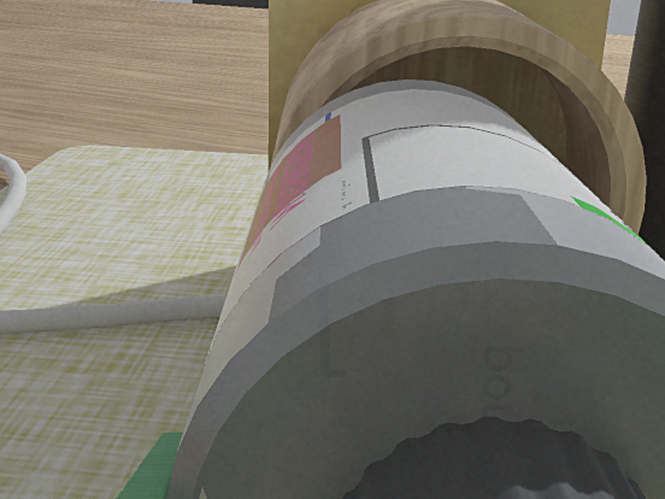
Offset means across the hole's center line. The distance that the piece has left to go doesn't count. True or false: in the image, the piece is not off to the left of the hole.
False
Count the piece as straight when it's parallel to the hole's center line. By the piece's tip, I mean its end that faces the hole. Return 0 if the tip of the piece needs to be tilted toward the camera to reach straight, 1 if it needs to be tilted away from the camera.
0
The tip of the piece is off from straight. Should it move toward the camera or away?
toward
